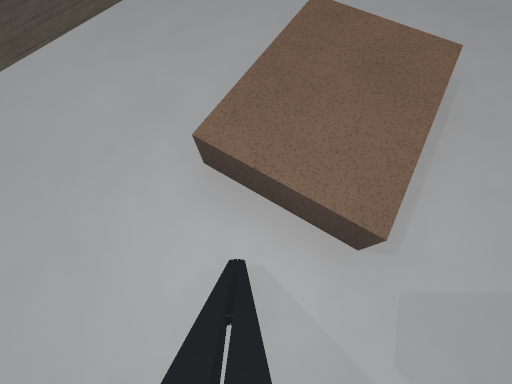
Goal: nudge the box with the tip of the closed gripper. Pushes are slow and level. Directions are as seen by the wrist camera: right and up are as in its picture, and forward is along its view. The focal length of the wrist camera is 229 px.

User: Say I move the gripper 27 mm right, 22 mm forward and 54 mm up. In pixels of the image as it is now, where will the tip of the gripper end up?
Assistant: (281, 168)

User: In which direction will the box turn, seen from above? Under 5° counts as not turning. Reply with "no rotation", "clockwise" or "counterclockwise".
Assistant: no rotation

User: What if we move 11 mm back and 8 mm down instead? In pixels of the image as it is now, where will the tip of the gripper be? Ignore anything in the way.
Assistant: (235, 284)

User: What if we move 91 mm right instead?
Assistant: (405, 262)
